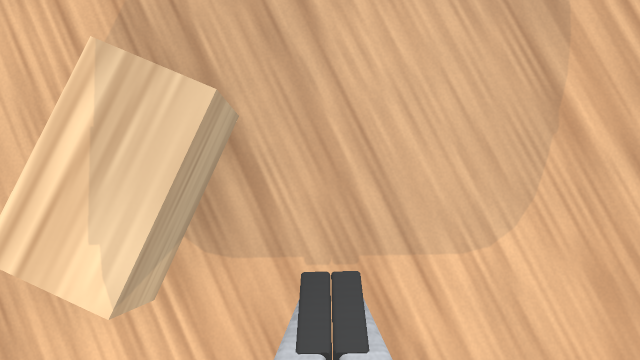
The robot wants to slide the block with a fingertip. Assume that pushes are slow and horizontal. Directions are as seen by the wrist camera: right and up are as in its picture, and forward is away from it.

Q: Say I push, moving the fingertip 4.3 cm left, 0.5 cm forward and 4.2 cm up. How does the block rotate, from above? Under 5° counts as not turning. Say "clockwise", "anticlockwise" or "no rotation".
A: anticlockwise
